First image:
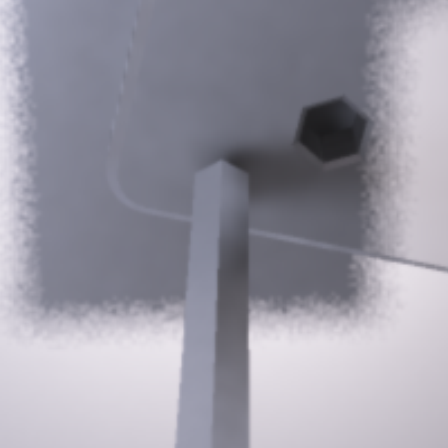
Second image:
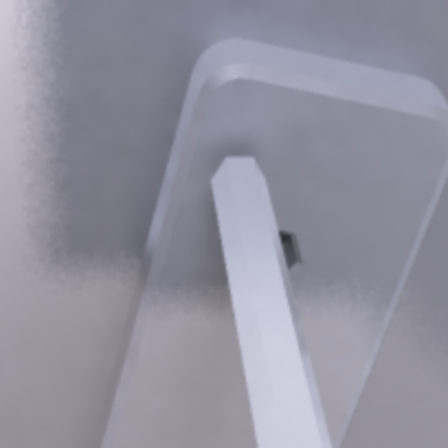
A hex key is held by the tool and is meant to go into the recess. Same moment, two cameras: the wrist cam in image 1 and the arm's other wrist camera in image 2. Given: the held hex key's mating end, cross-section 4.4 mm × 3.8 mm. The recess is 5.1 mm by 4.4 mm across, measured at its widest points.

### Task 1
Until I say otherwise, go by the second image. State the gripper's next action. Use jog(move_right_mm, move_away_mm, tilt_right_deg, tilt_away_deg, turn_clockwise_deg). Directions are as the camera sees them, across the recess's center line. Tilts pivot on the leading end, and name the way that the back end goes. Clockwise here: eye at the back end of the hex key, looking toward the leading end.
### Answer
jog(1.2, 8.5, 0, 1, 13)
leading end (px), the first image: [222, 186]
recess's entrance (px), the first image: [333, 133]
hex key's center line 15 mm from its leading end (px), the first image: [218, 290]
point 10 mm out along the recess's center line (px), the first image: [345, 195]
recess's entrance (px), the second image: [268, 258]
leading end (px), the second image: [237, 178]
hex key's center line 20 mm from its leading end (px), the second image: [262, 293]
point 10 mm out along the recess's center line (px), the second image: [281, 316]
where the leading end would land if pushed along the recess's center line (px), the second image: [236, 169]
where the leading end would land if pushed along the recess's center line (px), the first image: [221, 175]
